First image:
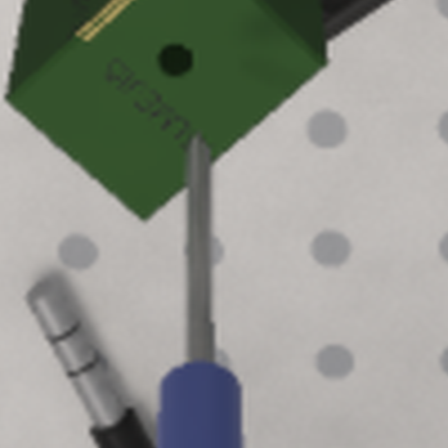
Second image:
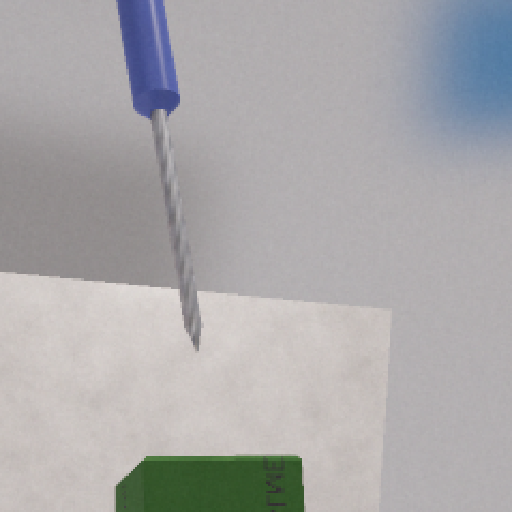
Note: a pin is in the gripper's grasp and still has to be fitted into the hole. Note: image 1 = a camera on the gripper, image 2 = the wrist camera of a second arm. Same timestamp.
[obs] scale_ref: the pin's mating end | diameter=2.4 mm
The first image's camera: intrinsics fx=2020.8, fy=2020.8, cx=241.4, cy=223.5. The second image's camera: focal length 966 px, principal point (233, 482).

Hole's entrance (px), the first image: (176, 61)
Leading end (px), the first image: (198, 132)
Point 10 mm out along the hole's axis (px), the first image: (175, 104)
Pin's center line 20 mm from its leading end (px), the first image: (199, 261)
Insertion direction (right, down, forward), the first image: [-0.02, -0.49, 0.87]
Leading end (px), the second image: (197, 351)
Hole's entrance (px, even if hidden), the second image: (213, 467)
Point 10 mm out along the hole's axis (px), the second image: (210, 394)
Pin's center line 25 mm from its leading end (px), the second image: (169, 182)
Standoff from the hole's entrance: 15.7 mm
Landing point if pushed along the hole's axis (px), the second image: (202, 465)
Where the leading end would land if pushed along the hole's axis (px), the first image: (198, 63)
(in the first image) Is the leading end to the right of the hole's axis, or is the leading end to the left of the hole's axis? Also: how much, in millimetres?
2.3 mm right
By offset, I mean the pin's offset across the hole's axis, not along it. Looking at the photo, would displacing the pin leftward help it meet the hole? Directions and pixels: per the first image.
Yes
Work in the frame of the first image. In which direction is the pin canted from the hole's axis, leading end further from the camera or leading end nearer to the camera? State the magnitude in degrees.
7.6 degrees nearer
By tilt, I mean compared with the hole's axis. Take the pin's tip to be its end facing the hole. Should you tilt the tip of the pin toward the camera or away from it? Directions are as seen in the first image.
away
